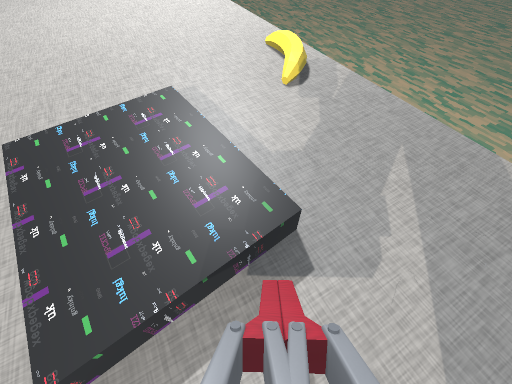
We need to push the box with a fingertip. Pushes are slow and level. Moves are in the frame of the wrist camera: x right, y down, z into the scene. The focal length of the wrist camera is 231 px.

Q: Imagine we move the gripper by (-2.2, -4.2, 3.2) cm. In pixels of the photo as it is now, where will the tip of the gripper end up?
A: (242, 215)

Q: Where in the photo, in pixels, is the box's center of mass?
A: (140, 184)

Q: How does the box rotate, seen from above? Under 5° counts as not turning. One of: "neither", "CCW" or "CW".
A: CCW
